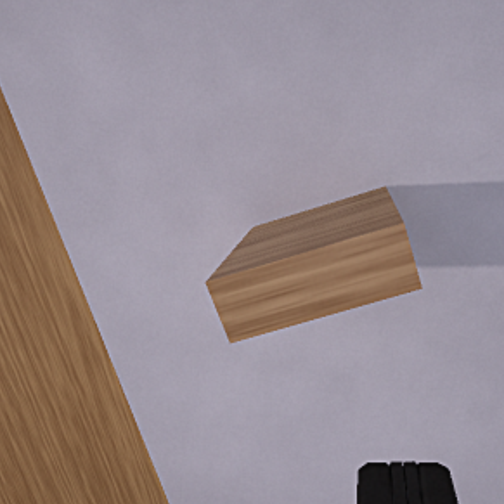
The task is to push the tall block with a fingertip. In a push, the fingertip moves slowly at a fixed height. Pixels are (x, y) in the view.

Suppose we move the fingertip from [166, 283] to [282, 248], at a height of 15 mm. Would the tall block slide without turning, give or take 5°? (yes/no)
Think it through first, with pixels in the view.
In the view, it goes mostly right.
The center of mass is at [320, 251]. Projected to the push's height, it's at [324, 236].
The push's line passes through the center of mass.
Pushing right, through the center of mass, slides it with almost no turn.
Answer: yes
